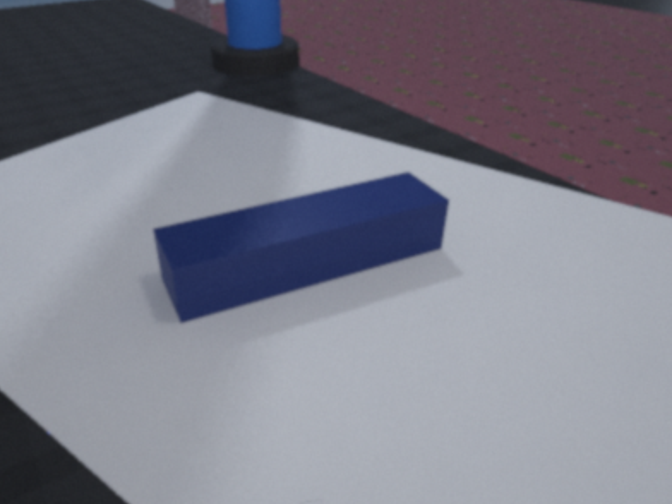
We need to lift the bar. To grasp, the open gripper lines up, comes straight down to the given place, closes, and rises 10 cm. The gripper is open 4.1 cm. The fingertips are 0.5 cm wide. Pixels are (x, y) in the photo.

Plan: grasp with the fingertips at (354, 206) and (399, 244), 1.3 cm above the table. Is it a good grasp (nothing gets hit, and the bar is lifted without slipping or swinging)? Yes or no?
Yes
